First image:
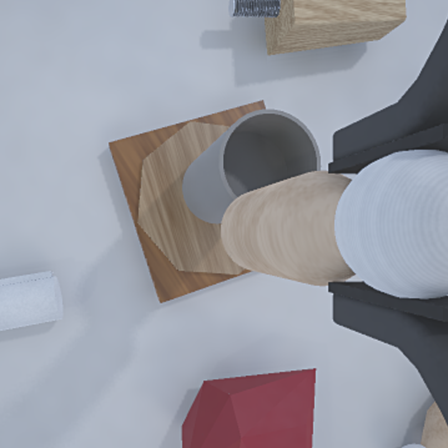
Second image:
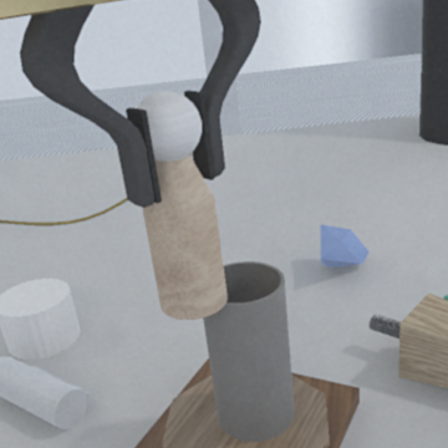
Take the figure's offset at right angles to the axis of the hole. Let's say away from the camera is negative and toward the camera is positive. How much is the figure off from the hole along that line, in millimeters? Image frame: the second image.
+9.6 mm

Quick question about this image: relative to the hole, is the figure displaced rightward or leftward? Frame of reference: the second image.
It's displaced leftward.
